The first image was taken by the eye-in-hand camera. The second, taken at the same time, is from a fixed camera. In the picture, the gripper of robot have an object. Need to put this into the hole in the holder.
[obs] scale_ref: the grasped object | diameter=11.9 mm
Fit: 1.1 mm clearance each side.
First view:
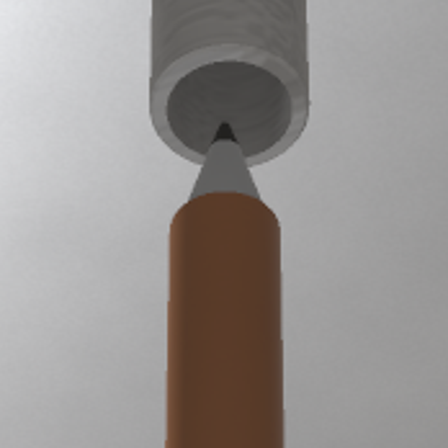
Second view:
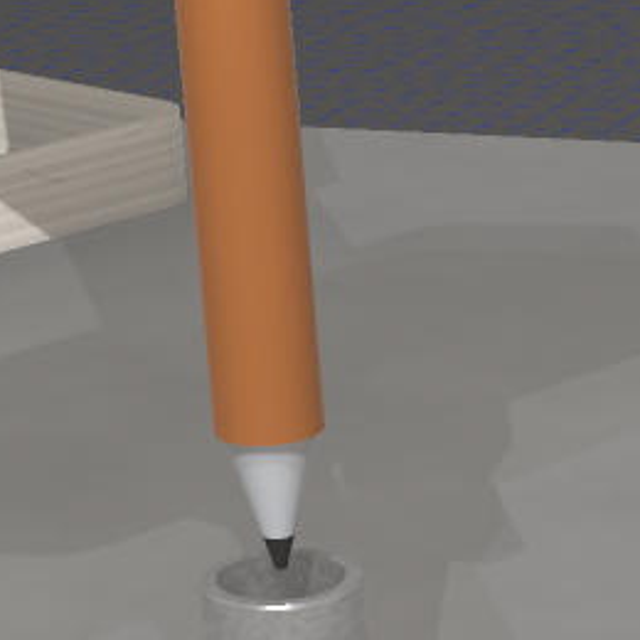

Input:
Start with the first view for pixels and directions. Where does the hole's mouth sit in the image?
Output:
[229, 111]
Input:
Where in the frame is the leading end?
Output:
[224, 126]
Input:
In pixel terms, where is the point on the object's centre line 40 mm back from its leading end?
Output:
[224, 413]
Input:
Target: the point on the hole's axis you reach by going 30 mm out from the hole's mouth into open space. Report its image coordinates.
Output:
[230, 323]
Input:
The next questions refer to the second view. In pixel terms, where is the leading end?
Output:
[281, 567]
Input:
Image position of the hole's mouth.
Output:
[280, 576]
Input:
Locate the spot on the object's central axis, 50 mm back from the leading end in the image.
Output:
[242, 116]
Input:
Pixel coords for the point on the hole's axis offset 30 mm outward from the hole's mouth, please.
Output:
[259, 309]
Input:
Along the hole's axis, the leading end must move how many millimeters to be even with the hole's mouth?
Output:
1.3 mm
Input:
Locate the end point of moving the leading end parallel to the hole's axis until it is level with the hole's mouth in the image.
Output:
[282, 579]
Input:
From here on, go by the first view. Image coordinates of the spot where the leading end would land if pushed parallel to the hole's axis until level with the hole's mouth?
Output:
[224, 117]
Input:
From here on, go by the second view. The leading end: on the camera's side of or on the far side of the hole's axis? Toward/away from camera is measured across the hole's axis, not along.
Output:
Camera's side
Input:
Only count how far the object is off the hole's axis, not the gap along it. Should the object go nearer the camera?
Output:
No
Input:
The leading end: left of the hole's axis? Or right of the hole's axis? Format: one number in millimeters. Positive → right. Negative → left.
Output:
0.2
